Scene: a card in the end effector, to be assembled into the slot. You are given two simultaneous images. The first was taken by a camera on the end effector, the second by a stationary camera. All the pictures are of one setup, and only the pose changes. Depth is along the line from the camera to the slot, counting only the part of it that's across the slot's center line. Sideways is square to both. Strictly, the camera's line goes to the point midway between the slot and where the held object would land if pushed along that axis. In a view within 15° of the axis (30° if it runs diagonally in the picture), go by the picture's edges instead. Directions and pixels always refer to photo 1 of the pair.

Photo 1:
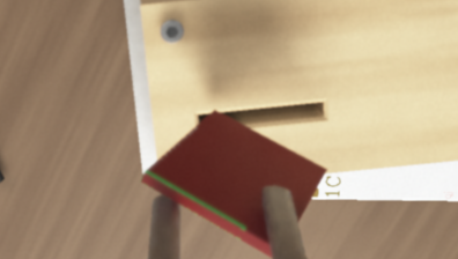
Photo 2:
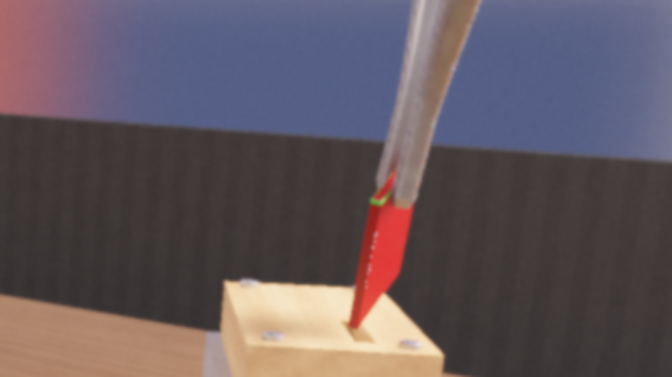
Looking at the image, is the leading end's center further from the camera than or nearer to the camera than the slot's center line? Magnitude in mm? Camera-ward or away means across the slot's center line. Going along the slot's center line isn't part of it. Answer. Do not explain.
2.8 mm further
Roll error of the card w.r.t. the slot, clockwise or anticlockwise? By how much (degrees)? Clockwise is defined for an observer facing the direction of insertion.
27 deg clockwise
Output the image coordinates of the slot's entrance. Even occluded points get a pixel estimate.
[261, 116]
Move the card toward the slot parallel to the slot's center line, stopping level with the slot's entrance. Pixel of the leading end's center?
[262, 130]

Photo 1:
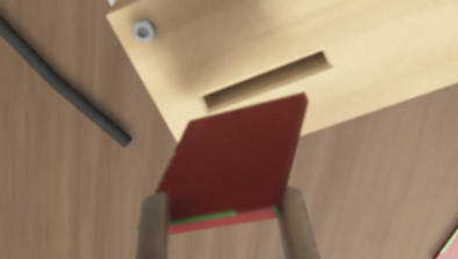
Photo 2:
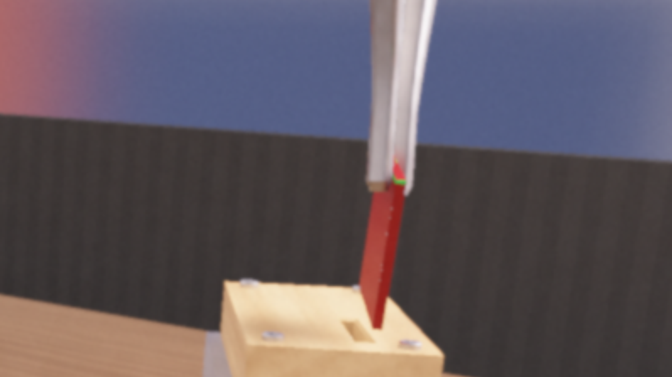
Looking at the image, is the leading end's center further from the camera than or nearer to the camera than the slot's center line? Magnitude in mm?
3.6 mm further
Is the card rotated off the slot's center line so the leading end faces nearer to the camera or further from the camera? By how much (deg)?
6 deg nearer
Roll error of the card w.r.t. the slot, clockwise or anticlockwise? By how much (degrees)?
1 deg clockwise
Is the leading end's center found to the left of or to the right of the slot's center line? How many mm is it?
2.7 mm left
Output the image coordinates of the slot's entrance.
[263, 82]
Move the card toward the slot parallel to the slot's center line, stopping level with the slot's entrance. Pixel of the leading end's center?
[248, 97]

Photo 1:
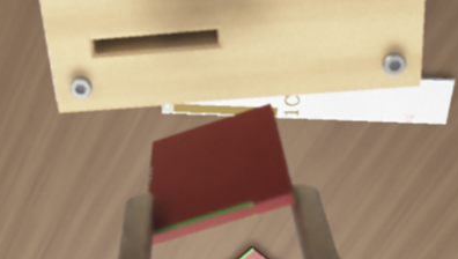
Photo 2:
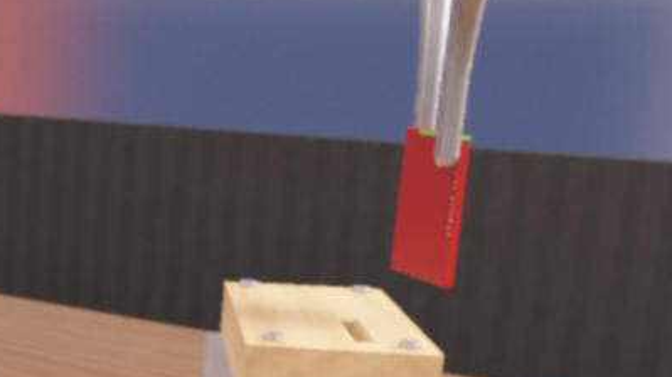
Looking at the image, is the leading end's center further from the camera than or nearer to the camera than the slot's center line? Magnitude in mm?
13.1 mm further
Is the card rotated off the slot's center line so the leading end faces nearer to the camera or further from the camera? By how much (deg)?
0 deg
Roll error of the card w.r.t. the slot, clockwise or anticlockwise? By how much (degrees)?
16 deg anticlockwise
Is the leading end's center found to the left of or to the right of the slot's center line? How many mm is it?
11.5 mm right
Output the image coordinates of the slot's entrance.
[155, 42]
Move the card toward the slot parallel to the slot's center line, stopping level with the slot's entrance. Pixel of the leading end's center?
[210, 103]

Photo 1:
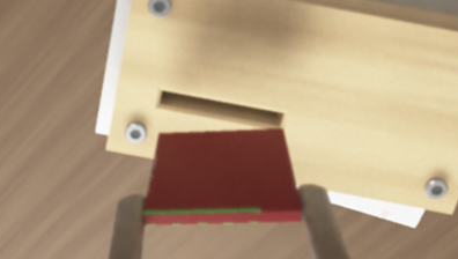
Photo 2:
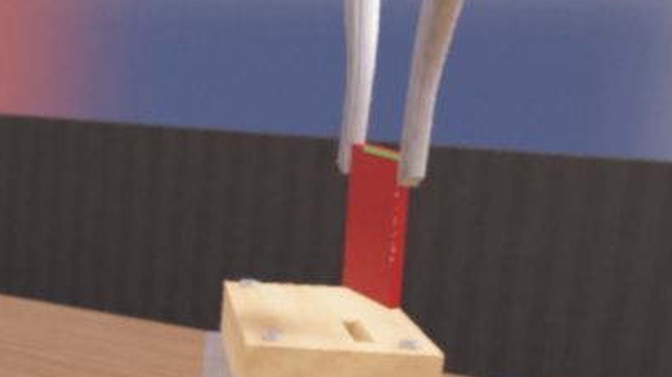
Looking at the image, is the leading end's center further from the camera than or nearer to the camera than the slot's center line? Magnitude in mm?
2.2 mm further
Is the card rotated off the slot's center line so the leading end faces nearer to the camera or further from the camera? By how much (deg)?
3 deg further
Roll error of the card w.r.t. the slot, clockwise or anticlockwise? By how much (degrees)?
15 deg anticlockwise
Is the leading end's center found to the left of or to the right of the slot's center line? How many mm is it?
0.5 mm left
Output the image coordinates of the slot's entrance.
[221, 109]
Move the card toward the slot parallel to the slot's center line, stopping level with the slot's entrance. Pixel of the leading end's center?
[219, 119]

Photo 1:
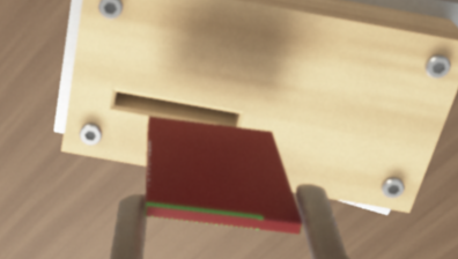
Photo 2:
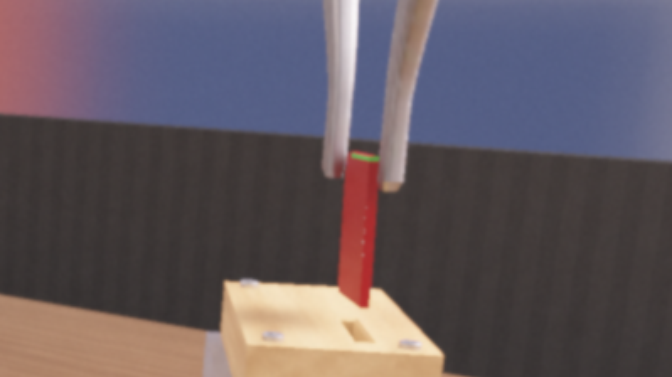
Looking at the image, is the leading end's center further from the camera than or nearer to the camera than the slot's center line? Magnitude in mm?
1.2 mm further
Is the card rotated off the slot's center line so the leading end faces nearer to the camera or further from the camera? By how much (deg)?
1 deg further
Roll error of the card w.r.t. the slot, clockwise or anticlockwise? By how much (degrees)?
2 deg anticlockwise
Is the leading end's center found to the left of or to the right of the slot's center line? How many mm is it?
6.5 mm right
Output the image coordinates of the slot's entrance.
[176, 110]
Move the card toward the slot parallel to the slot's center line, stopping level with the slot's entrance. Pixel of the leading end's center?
[209, 116]
